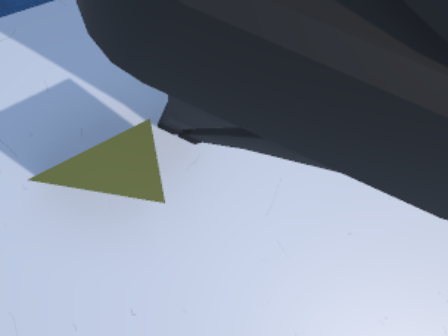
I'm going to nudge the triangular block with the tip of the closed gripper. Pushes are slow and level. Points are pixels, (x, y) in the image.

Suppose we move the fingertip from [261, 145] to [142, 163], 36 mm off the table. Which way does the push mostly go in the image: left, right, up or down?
left

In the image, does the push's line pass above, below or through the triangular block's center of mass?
Through it

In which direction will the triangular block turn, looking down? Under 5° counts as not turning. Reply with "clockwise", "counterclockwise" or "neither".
neither
